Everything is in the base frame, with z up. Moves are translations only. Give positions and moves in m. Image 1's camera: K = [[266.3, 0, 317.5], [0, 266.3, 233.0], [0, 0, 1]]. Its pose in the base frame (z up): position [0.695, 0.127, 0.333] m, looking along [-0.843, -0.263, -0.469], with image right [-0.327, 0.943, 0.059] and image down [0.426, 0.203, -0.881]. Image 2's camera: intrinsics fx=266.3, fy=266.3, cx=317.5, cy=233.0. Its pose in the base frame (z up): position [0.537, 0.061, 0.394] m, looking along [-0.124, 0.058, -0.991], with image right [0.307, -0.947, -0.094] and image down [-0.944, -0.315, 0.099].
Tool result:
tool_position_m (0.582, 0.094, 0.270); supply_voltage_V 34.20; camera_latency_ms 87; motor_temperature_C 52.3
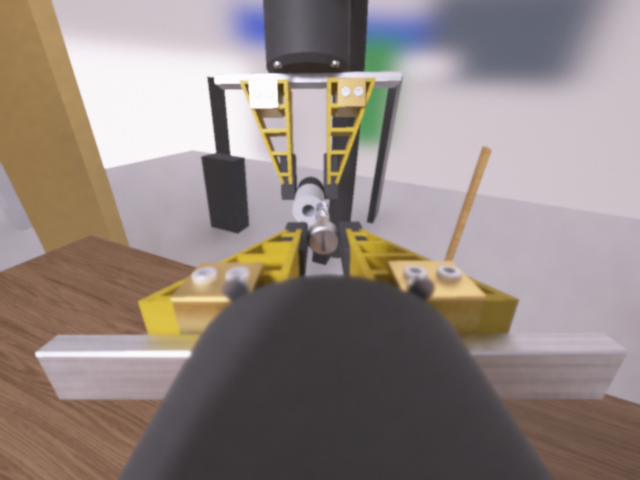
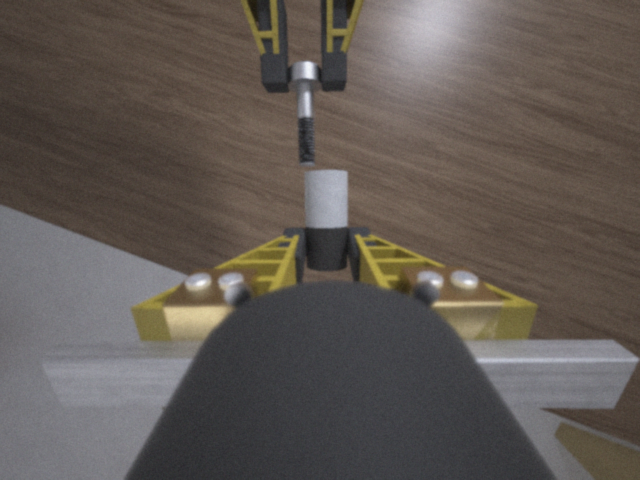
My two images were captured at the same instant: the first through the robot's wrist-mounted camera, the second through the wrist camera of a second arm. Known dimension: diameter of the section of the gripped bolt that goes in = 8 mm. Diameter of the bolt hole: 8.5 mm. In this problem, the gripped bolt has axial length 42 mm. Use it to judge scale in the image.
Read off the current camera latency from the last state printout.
87 ms
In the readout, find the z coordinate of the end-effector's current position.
0.270
